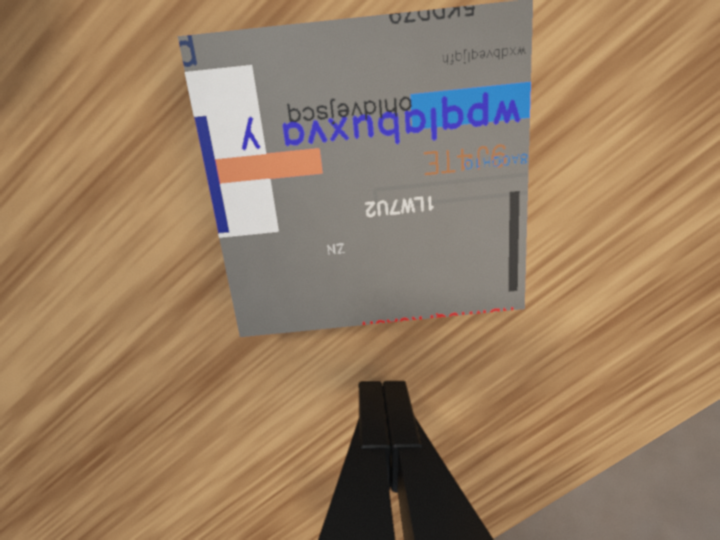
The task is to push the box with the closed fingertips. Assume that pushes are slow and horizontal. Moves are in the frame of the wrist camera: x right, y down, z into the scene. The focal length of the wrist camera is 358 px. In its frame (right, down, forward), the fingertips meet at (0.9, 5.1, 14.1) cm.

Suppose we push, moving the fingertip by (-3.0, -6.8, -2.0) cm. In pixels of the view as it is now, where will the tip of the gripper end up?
(297, 219)

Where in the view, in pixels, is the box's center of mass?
(367, 185)

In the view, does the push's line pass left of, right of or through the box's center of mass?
Left of it

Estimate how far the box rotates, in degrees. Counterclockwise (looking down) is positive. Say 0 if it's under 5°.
-25
